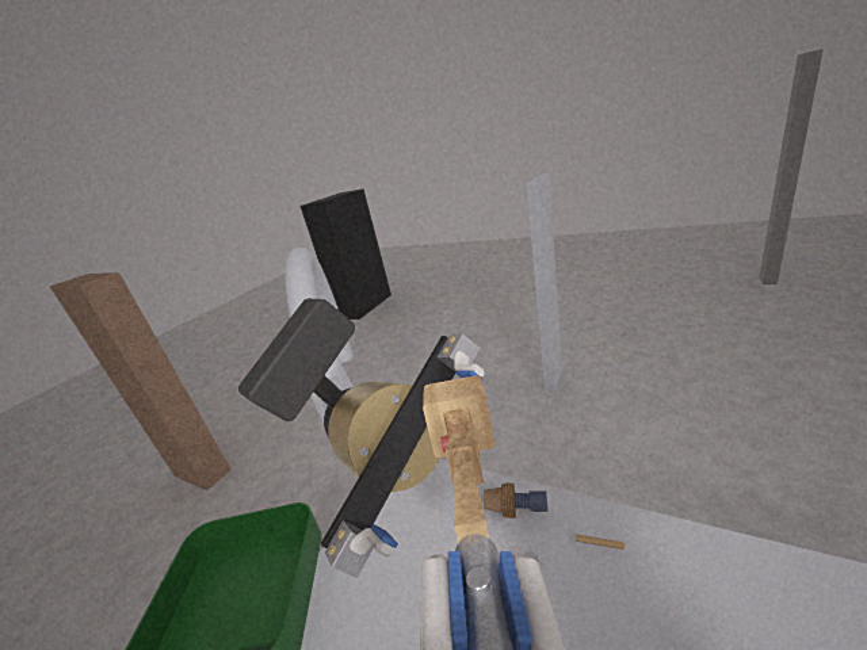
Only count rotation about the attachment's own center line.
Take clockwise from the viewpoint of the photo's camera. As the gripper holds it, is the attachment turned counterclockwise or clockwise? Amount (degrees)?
Counterclockwise, 12 degrees
